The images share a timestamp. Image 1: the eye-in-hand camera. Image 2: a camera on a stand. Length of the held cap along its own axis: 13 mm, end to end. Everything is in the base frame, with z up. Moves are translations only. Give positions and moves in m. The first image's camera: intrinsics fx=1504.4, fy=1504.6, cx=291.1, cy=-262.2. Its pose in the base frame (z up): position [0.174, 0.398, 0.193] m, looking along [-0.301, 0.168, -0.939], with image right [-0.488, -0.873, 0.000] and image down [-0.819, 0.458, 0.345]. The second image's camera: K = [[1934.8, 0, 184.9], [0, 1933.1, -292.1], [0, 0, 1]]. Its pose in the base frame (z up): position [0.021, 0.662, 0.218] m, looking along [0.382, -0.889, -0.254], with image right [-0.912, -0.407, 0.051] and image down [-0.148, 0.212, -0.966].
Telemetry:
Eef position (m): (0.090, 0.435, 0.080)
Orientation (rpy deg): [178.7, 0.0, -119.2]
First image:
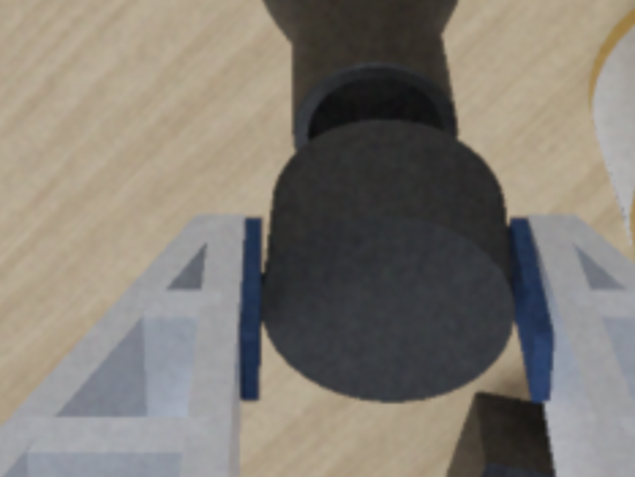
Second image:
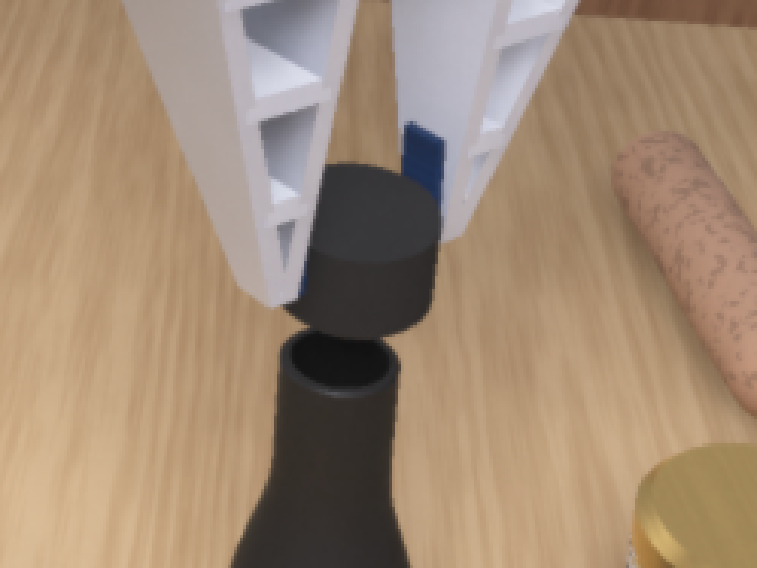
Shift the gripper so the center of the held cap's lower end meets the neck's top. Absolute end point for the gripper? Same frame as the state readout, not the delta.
(0.091, 0.435, 0.069)
